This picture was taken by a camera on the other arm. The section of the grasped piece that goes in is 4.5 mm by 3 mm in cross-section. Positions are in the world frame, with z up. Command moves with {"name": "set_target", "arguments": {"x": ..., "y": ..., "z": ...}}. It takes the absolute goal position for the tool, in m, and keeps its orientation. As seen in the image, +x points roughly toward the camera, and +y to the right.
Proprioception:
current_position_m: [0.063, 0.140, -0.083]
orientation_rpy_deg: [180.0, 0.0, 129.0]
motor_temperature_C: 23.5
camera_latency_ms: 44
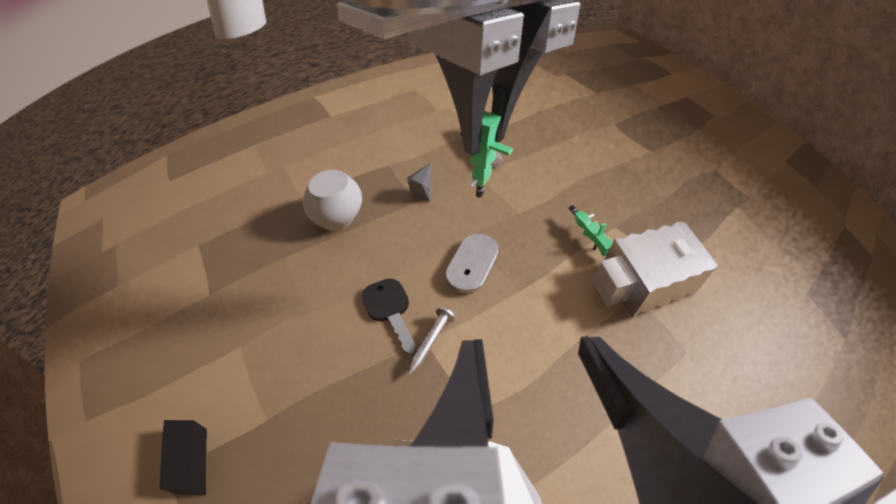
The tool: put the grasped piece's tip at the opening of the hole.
{"name": "set_target", "arguments": {"x": 0.062, "y": 0.138, "z": -0.143}}

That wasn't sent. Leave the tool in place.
{"name": "set_target", "arguments": {"x": 0.063, "y": 0.140, "z": -0.083}}
